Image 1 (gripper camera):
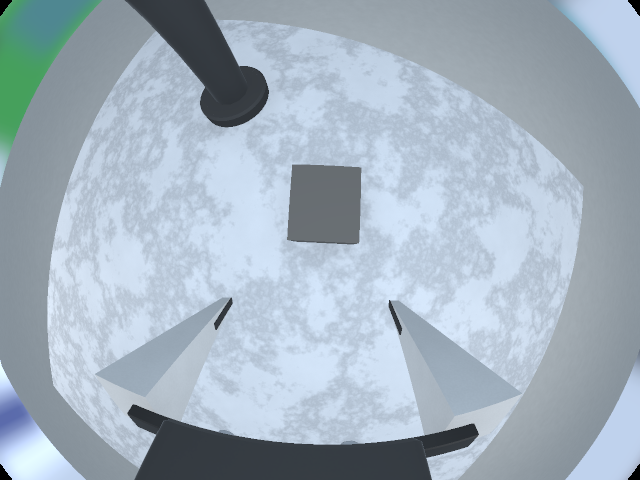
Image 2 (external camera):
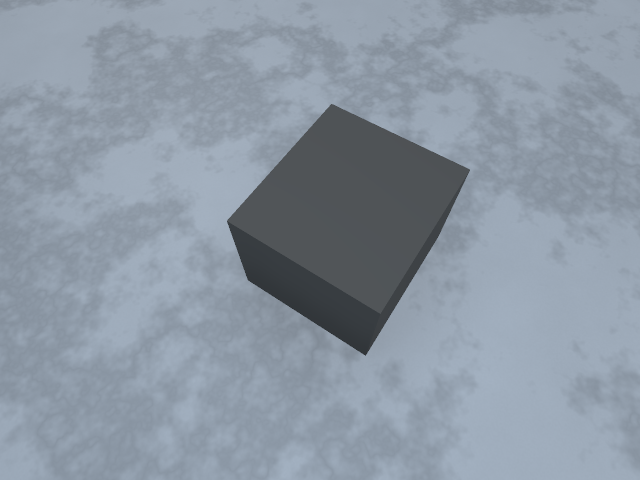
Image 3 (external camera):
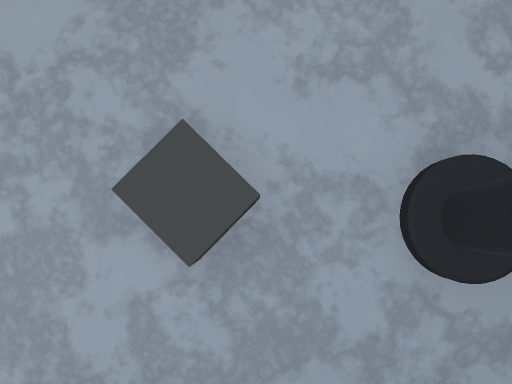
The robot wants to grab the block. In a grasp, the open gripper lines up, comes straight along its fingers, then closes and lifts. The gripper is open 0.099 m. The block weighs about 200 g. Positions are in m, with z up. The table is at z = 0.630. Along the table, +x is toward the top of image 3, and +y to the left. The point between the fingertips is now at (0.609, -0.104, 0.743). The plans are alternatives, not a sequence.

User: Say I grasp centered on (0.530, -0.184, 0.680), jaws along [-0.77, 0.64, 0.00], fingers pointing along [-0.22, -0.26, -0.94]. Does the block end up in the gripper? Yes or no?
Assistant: No

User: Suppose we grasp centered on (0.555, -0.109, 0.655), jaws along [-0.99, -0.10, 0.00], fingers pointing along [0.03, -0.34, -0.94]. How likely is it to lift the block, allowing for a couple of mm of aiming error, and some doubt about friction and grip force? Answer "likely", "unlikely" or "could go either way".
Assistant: unlikely

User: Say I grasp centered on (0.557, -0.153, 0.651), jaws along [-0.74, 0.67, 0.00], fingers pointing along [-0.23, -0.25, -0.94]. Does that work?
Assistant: Yes

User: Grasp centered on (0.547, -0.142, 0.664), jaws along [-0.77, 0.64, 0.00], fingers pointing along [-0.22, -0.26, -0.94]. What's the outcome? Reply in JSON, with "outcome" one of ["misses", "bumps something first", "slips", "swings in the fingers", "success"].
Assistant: {"outcome": "success"}

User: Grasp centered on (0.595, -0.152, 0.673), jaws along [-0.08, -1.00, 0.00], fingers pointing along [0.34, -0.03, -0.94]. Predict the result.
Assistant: It slips out as the fingers close.

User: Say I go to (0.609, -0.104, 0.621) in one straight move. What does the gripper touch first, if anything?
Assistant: The table

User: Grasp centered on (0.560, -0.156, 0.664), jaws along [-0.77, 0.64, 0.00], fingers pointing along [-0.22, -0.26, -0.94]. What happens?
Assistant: It's held firmly, and lifts cleanly.

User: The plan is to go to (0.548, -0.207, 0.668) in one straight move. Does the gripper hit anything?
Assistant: Yes.

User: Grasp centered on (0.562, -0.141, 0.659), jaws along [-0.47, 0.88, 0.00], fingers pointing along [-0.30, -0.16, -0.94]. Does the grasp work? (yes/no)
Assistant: yes

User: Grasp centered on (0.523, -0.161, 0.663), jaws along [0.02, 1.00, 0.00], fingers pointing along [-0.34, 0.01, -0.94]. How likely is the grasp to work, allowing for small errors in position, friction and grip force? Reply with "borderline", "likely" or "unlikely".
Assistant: unlikely

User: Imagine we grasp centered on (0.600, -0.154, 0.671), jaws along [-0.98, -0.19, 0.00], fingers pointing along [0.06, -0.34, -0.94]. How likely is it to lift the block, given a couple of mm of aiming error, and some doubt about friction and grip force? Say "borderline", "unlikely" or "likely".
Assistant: unlikely

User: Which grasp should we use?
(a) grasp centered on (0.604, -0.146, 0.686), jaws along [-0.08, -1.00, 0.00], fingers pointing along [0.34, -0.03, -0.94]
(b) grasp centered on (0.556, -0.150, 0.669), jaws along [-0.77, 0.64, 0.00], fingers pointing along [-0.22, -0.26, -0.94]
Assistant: (b)

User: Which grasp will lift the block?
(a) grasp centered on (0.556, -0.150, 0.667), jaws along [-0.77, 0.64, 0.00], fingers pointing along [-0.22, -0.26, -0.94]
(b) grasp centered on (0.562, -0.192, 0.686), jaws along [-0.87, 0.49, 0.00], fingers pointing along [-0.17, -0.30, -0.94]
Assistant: (a)
